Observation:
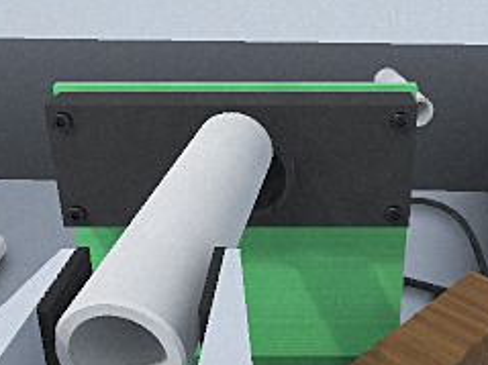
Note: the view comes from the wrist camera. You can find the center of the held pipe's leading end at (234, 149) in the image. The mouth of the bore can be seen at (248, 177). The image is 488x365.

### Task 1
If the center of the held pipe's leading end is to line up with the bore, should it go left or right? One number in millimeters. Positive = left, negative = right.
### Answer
-6

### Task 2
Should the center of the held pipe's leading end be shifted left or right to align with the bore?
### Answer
Right

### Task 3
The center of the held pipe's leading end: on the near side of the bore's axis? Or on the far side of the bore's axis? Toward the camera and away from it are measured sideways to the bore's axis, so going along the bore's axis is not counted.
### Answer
Near side

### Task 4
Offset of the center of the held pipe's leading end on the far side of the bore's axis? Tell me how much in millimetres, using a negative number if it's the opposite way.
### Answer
-12

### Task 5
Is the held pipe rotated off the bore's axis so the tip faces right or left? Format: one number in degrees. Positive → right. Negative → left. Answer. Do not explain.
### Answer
6.5

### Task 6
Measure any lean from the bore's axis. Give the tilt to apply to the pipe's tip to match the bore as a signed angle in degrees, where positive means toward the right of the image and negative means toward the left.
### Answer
-6.5°

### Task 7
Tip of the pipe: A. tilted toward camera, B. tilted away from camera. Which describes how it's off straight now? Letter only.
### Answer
A

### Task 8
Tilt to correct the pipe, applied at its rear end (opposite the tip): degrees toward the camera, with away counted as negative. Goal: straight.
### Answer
2.0°

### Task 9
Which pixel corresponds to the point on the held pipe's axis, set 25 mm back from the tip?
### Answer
(213, 185)

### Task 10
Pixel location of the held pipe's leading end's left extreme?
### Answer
(196, 139)

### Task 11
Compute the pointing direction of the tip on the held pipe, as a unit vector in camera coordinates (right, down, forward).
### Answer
[0.12, -0.38, 0.92]

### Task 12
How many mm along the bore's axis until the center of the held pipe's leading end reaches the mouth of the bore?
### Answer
8 mm

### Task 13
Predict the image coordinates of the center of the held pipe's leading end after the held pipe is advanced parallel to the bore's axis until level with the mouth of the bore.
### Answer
(236, 139)

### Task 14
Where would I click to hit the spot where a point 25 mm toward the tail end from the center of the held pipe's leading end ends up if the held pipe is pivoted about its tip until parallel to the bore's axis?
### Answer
(224, 185)
